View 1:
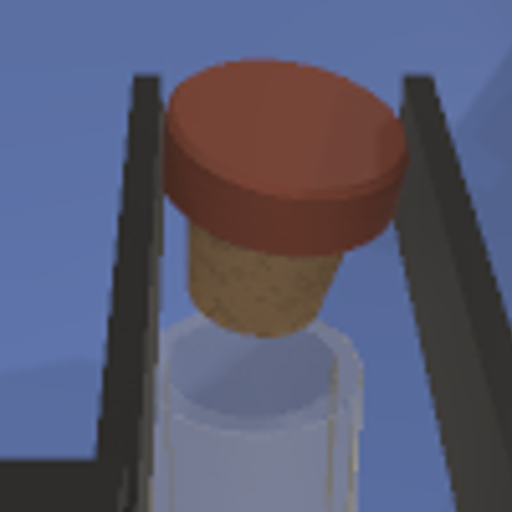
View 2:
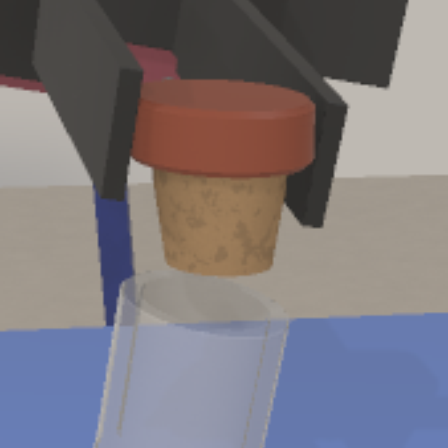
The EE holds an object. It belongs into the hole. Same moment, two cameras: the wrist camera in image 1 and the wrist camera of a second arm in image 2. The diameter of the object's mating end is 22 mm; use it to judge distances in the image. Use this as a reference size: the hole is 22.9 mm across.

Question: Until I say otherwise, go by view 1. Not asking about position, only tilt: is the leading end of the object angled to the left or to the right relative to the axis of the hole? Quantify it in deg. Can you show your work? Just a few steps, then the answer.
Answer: Leading end at [253, 292]
20 mm back along its center line: [279, 169]
If it were straight, that would be at [256, 159]
The difference has a component of 23.5 px to the right
At about 7.92 px/mm, that's 23.5 / 7.92 = 3.0 mm
Its back end leans asin(3.0 / 20) = 9° that way, so its leading end points to the left
Answer: 9° left
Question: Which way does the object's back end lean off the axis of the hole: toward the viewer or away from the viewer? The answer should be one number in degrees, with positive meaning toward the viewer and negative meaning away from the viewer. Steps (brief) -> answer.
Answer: If it were straight, the object would be seen about 57° from end-on
It's seen about 52° from end-on
Its back end leans 57 - 52 = 5° toward the viewer, so its leading end points away from the viewer
Answer: 5
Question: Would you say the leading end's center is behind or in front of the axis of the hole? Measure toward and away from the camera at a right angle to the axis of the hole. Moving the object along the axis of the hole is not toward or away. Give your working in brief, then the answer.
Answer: View 1: leading end at [253, 292], hole at [251, 364]
View 2: leading end at [219, 262], hole at [206, 302]
Let g be the gap along the axis, d the offset away from view 1's camera, and s the offset to the right in view 1
s ≈ 0.1 mm
In view 1 it looks 9.5 mm out along the axis: 0.81 g + 0.58 d = 9.5
In view 2 it looks 7.1 mm out along the axis: 0.94 g - 0.33 d - 0.08 s = 7.1
Solving: g = 8.9 mm, d = 3.9 mm
Answer: behind
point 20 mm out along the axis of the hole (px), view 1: [254, 235]
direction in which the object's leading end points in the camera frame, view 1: [-0.14, 0.82, 0.55]
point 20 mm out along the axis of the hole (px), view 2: [226, 191]
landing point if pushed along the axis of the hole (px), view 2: [209, 311]
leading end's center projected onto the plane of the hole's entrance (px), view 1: [252, 347]
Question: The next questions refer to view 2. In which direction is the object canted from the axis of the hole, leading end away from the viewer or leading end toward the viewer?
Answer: toward
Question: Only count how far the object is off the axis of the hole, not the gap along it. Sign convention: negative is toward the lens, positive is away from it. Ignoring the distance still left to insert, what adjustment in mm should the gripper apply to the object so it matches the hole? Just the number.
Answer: 3.8
